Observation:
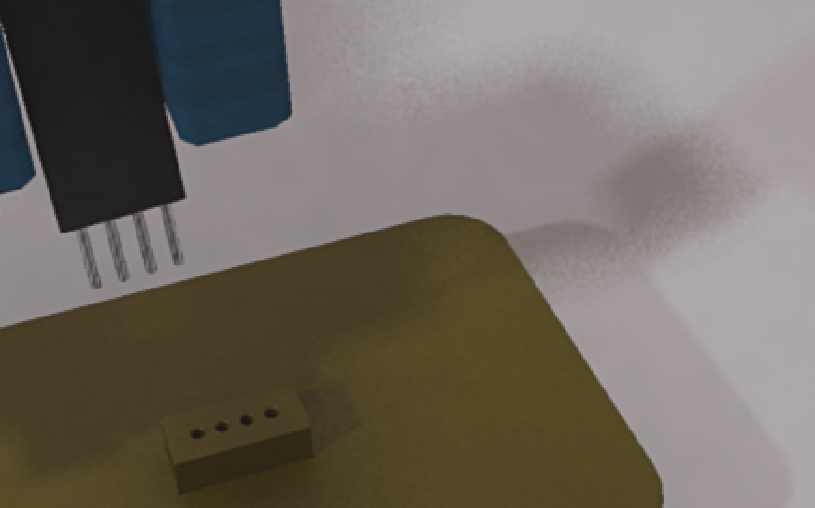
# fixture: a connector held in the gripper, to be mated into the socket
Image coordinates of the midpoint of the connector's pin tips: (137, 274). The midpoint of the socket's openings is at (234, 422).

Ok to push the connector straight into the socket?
Not yet. Tilt the connector's rear end 3 degrees right and 8 degrees towards the camera, pivoting on its leading end. Move the connector 0.66 cm right and 0.13 cm away from the camera. Then guide it straight in.
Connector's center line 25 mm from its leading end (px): (74, 25)
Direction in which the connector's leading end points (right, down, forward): [0.17, 0.86, 0.47]
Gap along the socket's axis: 2.27 cm
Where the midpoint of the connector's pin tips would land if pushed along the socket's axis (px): (170, 444)
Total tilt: 8 degrees
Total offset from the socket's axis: 0.67 cm
